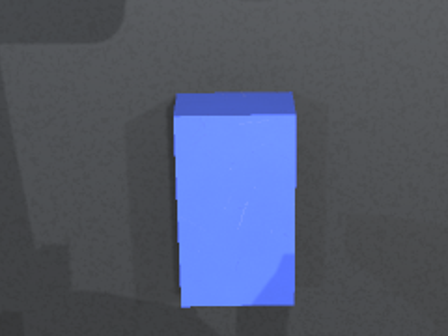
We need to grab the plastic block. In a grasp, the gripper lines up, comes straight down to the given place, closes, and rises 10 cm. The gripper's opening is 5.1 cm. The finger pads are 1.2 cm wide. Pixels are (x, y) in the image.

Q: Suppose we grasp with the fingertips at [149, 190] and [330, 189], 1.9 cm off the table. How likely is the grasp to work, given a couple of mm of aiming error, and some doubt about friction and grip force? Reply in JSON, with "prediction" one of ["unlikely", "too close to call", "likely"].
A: {"prediction": "too close to call"}
